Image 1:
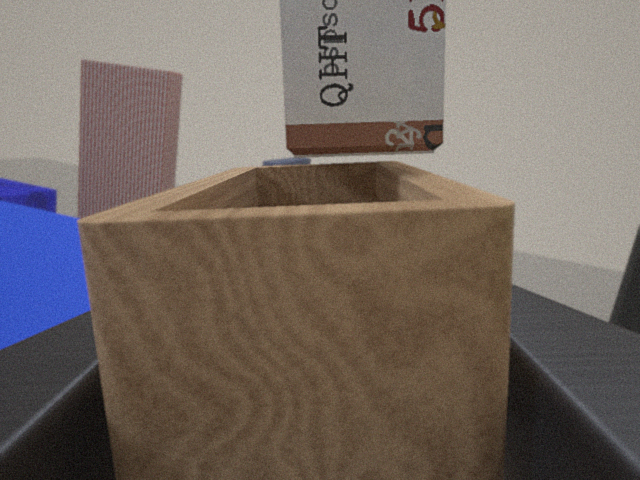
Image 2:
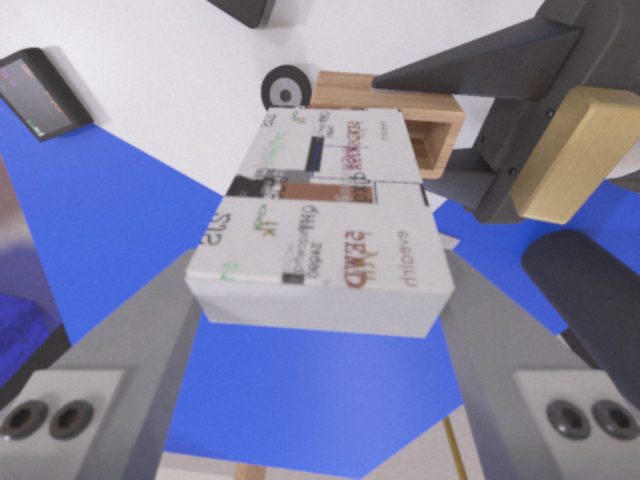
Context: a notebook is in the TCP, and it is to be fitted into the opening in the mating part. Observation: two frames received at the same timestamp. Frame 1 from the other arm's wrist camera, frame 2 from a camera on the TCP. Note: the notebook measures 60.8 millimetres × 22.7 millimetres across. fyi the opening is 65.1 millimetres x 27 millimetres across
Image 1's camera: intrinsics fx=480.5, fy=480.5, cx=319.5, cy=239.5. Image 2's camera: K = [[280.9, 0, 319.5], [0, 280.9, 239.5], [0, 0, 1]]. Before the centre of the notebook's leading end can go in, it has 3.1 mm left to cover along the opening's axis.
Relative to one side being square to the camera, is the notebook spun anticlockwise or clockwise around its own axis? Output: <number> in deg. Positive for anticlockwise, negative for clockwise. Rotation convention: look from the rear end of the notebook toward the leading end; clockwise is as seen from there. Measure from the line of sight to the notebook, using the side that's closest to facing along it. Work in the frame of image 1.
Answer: 5

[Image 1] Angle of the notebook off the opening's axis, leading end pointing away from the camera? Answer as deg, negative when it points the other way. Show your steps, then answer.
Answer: If it were straight, the notebook would be seen about 88° from end-on
It's seen about 88° from end-on
Its rear end leans 88 - 88 = 0°
So: 0

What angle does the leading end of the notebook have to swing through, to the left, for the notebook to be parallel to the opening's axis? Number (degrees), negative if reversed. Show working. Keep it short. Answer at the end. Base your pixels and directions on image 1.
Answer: Leading end at [347, 150]
20 mm back along its center line: [345, 48]
If it were straight, that would be at [344, 48]
The difference has a component of 1.2 px to the right
At about 5.06 px/mm, that's 1.2 / 5.06 = 0.2 mm
Its rear end leans asin(0.2 / 20) = 1° that way, so its leading end points to the left
So: -1

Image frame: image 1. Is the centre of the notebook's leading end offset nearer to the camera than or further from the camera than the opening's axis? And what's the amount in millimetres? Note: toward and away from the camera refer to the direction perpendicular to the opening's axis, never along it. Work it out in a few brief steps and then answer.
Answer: Image 1: leading end at [347, 150], opening at [309, 177]
Image 2: leading end at [334, 129], opening at [380, 143]
Let g be the gap along the axis, d the offset away from image 1's camera, and s the offset to the right in image 1
s ≈ 6.9 mm
In image 1 it looks 5.0 mm out along the axis: 1.0 g + 0.08 d = 5.0
In image 2 it looks -21.3 mm across the axis (right is positive): -0.95 d + 0.32 s = -21.3
Solving: g = 3.0 mm, d = 24.7 mm
So: Further, 24.7 mm

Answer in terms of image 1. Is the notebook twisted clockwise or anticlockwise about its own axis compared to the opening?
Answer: Anticlockwise

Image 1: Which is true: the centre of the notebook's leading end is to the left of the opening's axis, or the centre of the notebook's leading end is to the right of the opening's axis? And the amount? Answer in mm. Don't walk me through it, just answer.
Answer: Right, 6.9 mm
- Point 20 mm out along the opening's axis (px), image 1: [303, 42]
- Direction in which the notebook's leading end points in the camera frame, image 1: [0.03, 0.98, 0.21]
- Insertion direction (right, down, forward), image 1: [0.04, 0.98, 0.21]
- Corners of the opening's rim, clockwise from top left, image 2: [319, 112], [452, 122], [433, 170], [317, 161]
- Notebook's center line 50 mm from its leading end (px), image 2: [328, 188]
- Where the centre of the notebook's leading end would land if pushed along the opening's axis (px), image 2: [334, 126]
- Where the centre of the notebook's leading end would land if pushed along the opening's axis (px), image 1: [348, 165]

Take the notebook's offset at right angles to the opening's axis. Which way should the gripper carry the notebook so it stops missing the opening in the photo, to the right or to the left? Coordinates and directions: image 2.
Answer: It should carry it to the right.

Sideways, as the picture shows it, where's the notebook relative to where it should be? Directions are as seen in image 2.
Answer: Too far left
